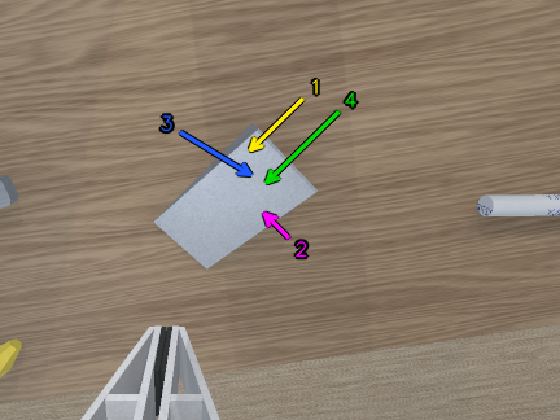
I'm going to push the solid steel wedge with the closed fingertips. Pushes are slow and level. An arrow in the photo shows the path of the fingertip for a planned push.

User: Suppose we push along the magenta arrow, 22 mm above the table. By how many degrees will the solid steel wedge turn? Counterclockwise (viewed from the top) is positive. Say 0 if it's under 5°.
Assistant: 0
